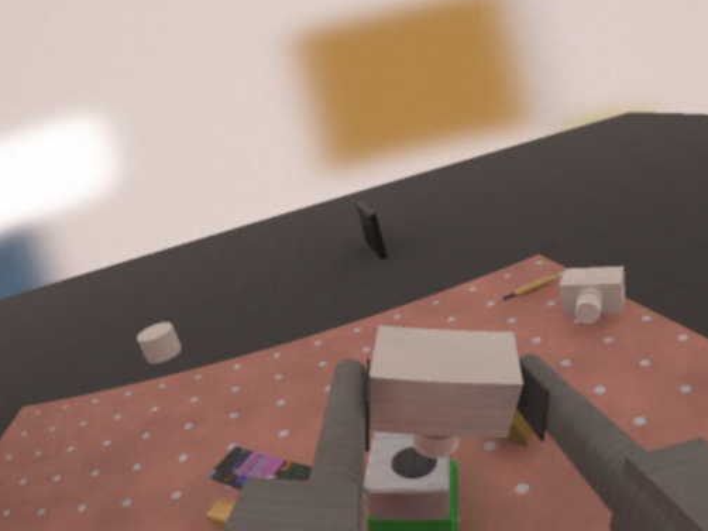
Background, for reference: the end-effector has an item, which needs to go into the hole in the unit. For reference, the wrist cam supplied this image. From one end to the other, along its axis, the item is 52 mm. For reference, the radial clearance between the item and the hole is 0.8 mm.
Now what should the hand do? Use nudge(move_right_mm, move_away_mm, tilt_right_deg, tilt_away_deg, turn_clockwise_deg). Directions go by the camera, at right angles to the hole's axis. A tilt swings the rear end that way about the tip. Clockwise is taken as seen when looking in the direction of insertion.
nudge(-10.2, 10.9, -6, 9, 0)
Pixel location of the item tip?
(435, 440)
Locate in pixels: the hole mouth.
(413, 462)
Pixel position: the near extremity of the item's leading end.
(436, 458)
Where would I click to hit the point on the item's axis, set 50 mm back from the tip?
(446, 358)
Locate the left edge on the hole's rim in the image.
(391, 463)
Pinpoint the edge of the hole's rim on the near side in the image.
(414, 478)
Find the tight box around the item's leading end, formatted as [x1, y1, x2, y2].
[412, 423, 457, 458]
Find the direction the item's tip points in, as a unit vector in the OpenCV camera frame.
[-0.01, 0.92, 0.38]
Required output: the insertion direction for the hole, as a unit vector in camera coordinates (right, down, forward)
[0.10, 0.97, 0.23]
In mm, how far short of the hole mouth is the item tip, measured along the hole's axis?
24.6 mm
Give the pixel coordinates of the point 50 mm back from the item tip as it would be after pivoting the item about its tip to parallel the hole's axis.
(429, 346)
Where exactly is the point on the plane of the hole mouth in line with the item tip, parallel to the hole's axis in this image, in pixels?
(436, 476)
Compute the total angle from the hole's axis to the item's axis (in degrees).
11.0 degrees
